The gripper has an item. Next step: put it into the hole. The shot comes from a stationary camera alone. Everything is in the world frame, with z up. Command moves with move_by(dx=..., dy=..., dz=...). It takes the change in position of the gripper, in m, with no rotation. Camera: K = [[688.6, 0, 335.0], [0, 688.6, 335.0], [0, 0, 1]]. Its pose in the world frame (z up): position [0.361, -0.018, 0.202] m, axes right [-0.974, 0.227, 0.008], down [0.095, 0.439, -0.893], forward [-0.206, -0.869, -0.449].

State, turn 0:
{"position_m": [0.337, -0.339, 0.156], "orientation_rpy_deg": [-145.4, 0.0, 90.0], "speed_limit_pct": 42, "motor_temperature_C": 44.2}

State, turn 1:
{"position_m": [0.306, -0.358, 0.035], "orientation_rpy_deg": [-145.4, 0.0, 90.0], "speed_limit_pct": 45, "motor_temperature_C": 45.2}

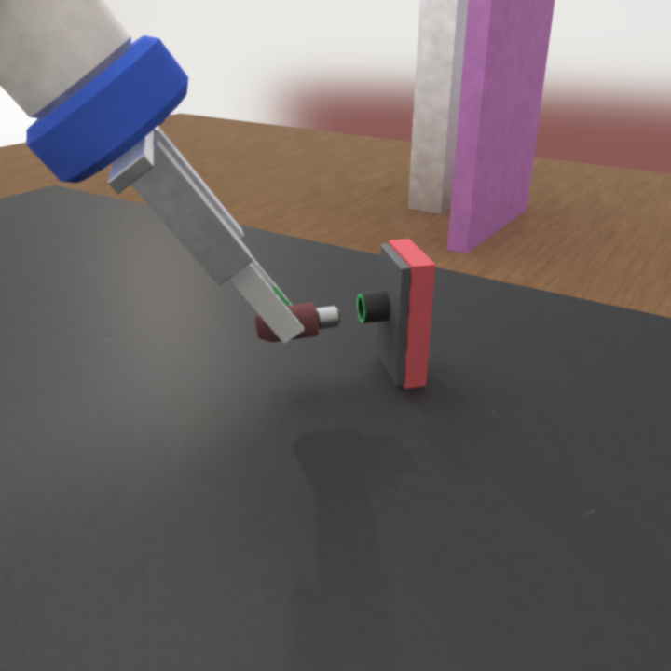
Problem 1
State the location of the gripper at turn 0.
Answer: [0.337, -0.339, 0.156]
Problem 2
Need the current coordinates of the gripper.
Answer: [0.306, -0.358, 0.035]
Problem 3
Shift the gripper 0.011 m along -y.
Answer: move_by(dx=0.000, dy=-0.011, dz=0.000)
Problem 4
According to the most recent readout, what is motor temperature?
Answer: 45.2 C
